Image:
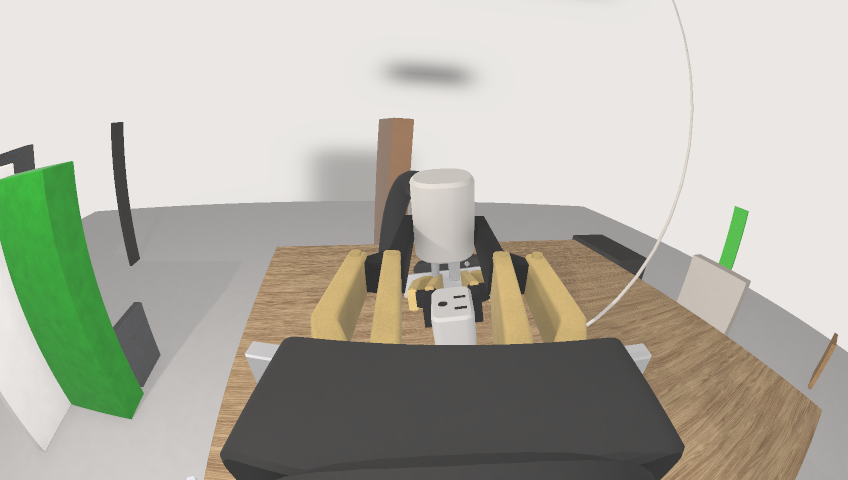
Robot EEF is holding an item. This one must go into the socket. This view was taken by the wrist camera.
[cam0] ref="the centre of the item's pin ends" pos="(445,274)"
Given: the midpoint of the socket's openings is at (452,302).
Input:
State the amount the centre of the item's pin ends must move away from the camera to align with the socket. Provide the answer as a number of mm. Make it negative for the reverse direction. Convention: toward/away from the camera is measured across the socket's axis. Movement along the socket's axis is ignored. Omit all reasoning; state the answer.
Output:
-0.5
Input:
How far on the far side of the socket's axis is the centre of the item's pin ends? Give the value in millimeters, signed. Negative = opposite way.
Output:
0.5
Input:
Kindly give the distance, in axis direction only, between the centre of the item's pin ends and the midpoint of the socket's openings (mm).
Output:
20.1
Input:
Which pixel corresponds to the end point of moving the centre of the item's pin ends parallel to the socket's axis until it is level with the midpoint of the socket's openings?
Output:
(449,302)
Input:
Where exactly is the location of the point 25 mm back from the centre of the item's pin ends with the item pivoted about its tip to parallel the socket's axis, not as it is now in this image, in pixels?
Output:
(440,236)
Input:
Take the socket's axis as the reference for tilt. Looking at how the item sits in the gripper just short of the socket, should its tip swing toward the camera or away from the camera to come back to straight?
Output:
Its tip should swing 6° toward the camera.
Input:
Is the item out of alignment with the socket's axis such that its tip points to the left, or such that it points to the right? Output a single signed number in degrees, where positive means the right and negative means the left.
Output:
-5
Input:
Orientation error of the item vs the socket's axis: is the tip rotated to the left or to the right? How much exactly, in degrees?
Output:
5 degrees left
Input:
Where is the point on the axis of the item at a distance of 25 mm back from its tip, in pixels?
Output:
(444,237)
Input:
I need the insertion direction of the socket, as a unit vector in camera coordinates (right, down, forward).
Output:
[0.14, 0.92, 0.36]
